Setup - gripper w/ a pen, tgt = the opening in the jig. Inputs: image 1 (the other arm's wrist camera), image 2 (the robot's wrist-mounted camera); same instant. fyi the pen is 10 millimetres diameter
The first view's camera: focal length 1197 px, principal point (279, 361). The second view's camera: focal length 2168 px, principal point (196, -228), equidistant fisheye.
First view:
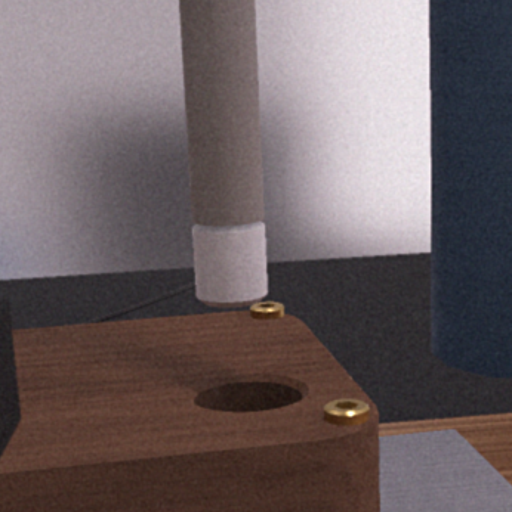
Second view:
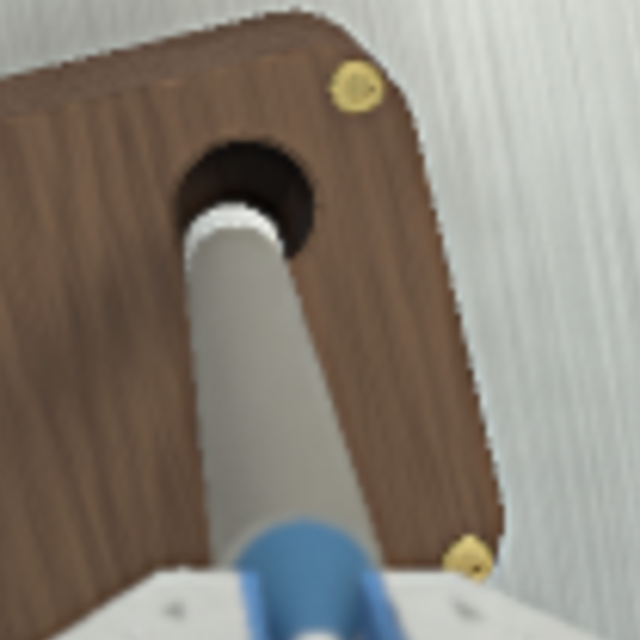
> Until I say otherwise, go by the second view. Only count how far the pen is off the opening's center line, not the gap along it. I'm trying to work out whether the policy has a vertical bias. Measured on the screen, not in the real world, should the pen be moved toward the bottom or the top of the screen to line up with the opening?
Top
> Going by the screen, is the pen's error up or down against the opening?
The error is down on the screen.
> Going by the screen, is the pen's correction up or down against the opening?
The correction is up on the screen.
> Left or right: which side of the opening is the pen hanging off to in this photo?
left
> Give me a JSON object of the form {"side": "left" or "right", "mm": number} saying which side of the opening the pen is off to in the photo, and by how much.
{"side": "left", "mm": 2.1}
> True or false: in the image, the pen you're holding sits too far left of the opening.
True
